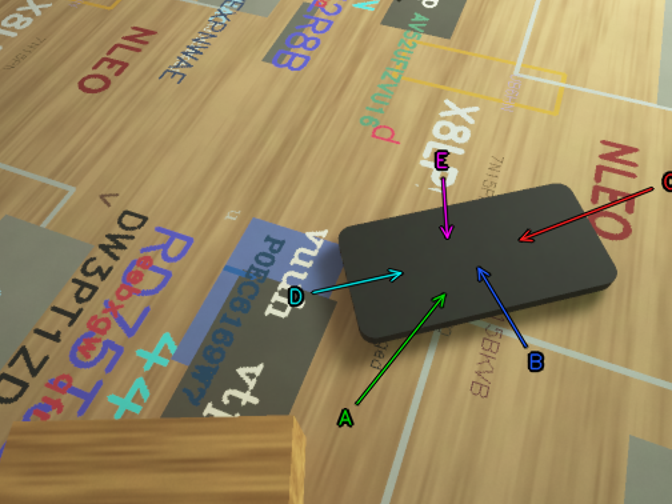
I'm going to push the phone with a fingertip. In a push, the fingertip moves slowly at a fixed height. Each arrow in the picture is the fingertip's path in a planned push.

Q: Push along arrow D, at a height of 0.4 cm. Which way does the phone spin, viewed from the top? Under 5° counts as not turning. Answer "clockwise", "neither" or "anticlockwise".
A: neither
